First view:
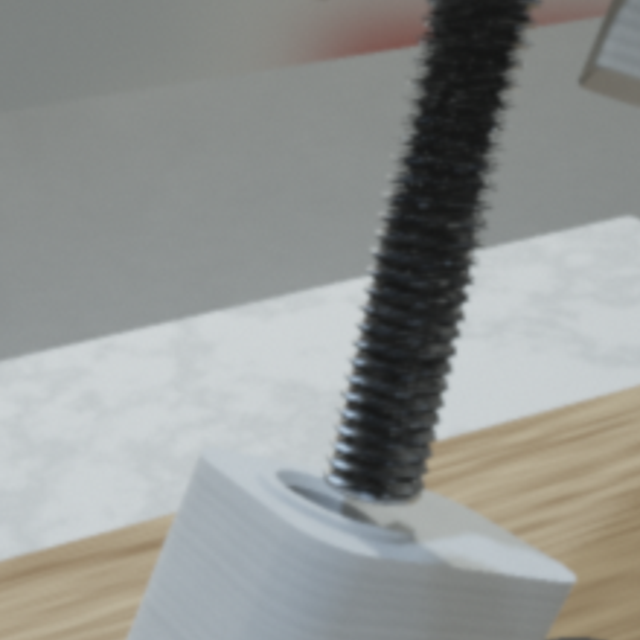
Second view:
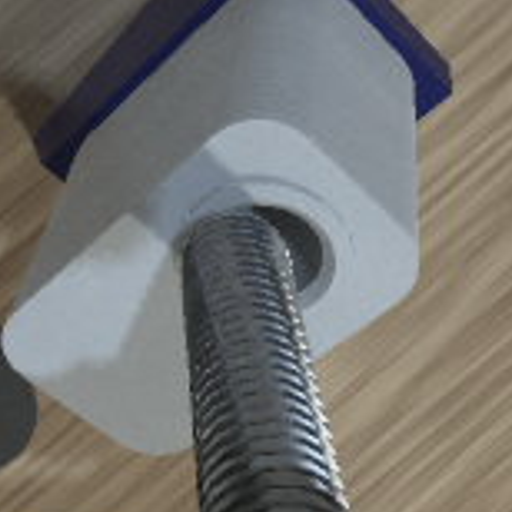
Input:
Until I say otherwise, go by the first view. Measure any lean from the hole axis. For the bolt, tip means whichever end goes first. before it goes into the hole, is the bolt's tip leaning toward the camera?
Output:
no
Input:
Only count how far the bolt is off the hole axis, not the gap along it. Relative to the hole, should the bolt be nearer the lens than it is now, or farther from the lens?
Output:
Farther
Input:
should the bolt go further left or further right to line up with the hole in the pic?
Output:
further left
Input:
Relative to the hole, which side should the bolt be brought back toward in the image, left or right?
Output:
Left
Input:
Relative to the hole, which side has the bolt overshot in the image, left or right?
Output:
Right
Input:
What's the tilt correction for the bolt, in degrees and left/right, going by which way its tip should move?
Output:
10° left
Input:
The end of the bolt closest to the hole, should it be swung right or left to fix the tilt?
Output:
It should be swung left.
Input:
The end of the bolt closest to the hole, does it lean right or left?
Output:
It leans right.
